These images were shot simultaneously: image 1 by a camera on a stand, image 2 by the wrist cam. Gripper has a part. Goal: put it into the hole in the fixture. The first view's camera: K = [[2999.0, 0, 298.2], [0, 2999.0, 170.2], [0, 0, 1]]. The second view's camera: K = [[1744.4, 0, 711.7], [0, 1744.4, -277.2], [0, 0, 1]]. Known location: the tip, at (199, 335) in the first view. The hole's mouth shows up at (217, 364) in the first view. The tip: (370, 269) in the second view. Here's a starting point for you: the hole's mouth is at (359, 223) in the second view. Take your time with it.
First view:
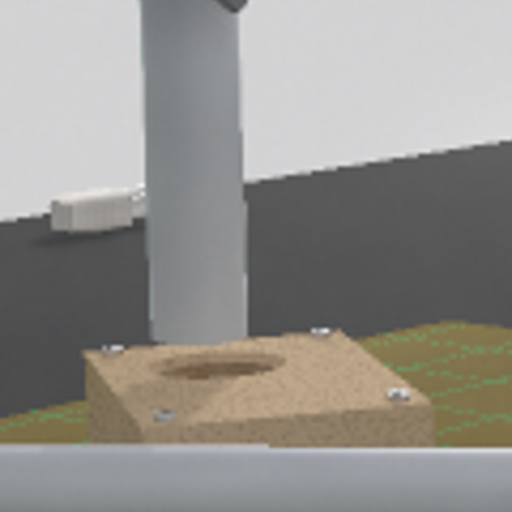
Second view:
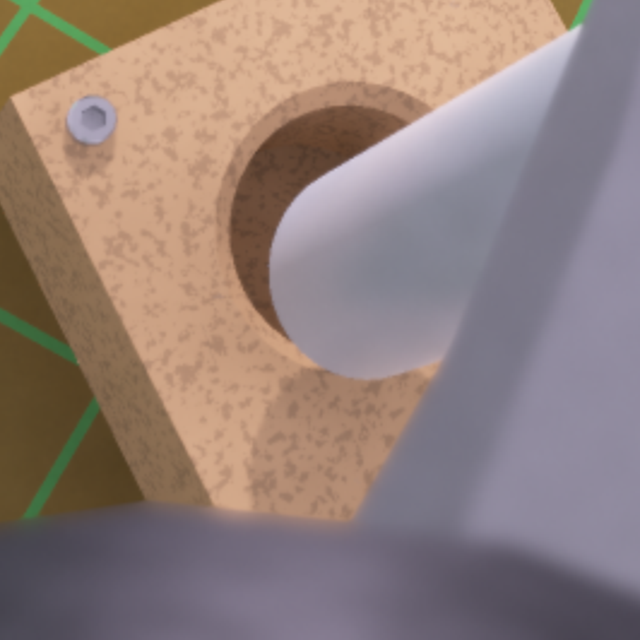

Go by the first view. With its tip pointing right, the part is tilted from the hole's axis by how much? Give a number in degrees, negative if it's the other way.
-1
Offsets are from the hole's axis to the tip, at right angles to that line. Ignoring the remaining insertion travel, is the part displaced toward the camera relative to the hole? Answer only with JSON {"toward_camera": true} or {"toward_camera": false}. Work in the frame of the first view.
{"toward_camera": true}
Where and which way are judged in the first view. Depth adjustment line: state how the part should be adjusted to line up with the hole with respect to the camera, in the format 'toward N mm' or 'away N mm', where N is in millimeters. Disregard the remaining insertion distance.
away 5 mm
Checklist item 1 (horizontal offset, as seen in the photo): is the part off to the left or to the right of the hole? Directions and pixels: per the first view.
Left
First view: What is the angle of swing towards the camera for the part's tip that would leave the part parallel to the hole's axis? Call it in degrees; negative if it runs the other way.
2
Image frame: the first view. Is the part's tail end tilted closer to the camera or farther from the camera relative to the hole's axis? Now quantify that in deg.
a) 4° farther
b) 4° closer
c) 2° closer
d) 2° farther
c
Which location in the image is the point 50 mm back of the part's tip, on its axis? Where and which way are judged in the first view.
(191, 97)
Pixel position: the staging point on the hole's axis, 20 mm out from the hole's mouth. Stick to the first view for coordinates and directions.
(212, 270)
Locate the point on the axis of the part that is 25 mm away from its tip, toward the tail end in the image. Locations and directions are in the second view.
(478, 221)
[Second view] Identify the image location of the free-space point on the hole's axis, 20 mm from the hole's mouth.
(432, 179)
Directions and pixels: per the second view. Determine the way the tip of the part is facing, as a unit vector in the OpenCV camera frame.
[-0.52, 0.40, 0.75]
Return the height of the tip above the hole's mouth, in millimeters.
7 mm
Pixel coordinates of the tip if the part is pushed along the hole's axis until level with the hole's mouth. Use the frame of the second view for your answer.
(345, 282)
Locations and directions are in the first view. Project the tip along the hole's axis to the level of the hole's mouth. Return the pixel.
(201, 370)
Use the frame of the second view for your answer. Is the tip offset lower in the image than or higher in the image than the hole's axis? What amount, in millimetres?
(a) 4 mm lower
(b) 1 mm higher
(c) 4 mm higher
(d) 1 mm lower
a
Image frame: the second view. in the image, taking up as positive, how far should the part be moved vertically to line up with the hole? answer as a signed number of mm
+4 mm
